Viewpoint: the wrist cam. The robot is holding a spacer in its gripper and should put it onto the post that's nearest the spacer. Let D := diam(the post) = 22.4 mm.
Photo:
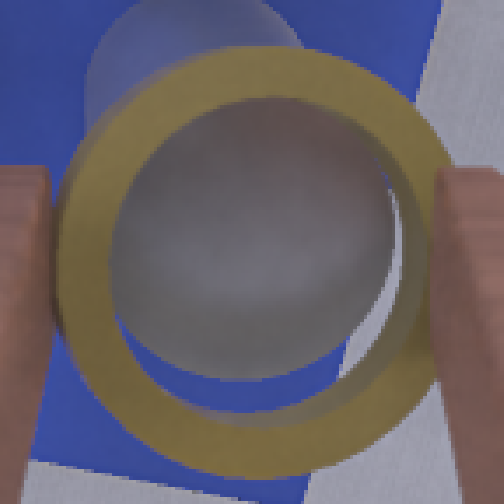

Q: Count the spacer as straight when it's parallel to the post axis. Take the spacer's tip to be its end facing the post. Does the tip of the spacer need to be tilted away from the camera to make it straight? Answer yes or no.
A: no
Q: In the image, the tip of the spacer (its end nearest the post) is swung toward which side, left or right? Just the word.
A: left
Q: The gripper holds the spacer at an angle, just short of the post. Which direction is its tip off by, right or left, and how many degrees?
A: Left, 12 degrees
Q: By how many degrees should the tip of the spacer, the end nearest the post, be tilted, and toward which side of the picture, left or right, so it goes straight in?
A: 12° to the right
